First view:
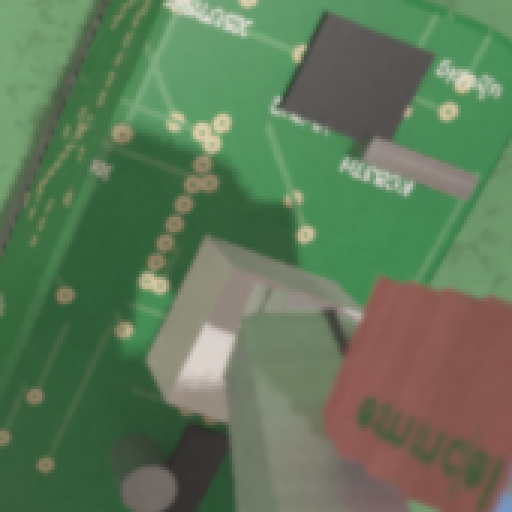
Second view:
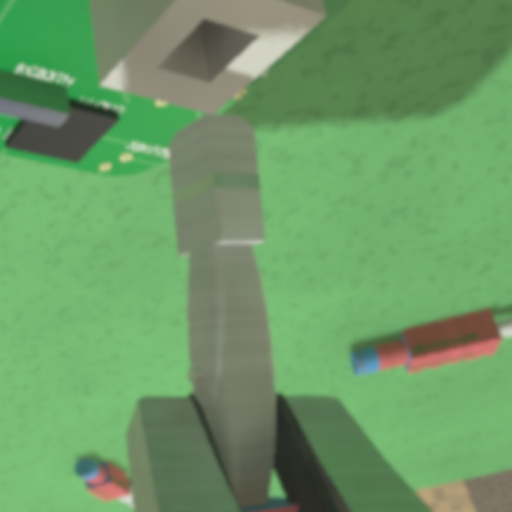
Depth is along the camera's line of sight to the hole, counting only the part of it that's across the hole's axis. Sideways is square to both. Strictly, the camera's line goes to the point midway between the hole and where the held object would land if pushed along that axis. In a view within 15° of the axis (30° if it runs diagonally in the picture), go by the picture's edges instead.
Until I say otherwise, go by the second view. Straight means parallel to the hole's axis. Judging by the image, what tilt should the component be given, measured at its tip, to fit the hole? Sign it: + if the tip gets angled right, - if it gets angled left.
-4°
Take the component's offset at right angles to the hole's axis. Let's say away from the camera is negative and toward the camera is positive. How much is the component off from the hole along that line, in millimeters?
-4.9 mm
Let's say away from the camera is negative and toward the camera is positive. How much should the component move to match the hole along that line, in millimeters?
+4.9 mm
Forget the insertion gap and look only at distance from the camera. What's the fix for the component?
Move it toward the camera.
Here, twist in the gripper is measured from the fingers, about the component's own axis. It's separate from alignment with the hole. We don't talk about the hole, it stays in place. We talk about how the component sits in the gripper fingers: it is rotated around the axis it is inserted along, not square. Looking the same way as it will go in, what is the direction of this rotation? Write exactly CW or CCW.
CW
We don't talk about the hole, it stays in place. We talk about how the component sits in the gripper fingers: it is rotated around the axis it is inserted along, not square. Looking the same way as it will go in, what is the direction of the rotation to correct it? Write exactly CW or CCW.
CCW
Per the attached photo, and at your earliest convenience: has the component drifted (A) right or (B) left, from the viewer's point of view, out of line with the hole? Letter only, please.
B
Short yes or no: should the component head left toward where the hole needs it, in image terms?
No
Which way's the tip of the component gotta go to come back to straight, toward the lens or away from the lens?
Away
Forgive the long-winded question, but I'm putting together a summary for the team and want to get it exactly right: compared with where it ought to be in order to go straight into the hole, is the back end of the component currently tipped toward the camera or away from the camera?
Away
